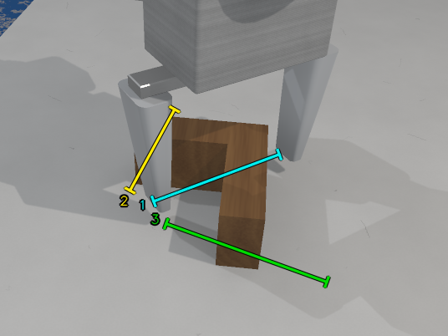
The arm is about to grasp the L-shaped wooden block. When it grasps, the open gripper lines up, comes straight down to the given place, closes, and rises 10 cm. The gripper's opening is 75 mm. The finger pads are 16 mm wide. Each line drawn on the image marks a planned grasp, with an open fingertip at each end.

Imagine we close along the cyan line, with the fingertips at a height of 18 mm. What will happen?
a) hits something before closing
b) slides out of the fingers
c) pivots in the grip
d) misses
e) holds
e
